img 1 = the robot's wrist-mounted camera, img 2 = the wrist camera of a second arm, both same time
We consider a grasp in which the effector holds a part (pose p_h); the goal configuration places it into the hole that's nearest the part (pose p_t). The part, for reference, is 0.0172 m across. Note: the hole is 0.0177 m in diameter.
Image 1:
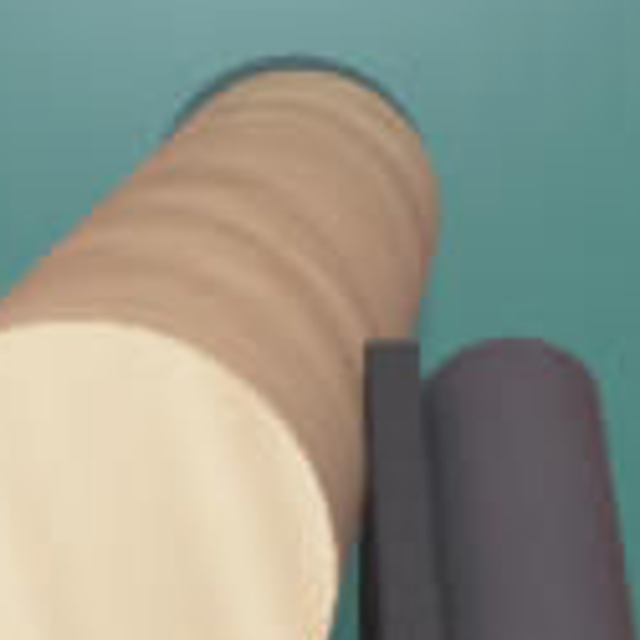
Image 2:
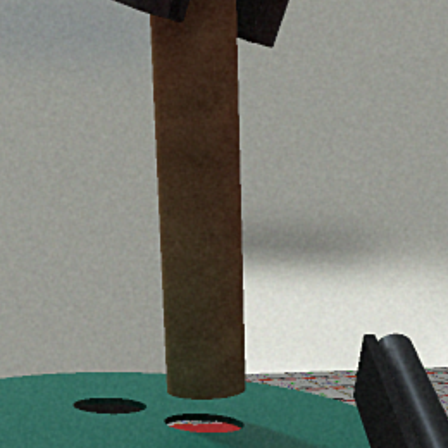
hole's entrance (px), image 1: (291, 196)
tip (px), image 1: (297, 213)
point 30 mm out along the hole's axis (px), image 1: (301, 274)
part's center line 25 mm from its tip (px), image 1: (262, 272)
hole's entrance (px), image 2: (204, 422)
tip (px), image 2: (206, 389)
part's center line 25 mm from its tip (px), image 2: (202, 275)
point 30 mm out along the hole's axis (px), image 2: (210, 286)
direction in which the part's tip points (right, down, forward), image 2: [0.05, 0.98, 0.20]
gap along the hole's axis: 7.4 mm
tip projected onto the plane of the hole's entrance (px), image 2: (204, 422)
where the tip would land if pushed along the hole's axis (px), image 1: (295, 196)
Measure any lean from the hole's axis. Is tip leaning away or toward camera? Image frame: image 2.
away
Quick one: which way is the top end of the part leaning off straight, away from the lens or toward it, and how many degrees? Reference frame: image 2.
Toward the lens, 3°
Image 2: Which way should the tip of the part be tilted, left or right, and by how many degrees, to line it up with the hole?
Left, 5 degrees
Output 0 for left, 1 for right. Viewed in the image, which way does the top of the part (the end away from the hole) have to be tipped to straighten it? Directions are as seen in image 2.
1
